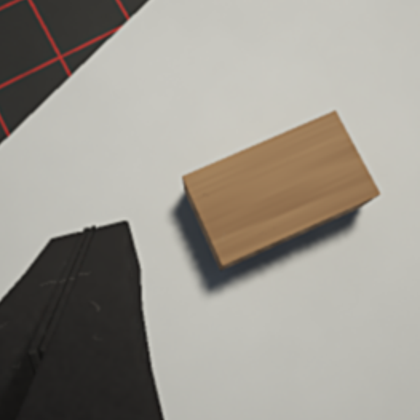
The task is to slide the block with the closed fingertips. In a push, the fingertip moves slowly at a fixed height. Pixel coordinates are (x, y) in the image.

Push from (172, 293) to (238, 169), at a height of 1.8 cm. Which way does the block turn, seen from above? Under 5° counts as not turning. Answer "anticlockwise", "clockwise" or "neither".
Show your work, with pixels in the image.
In the image, it goes mostly up.
The center of mass is at (276, 192).
The push's line passes left of the center of mass.
Pushing up, left of the center of mass, turns it clockwise.
Answer: clockwise
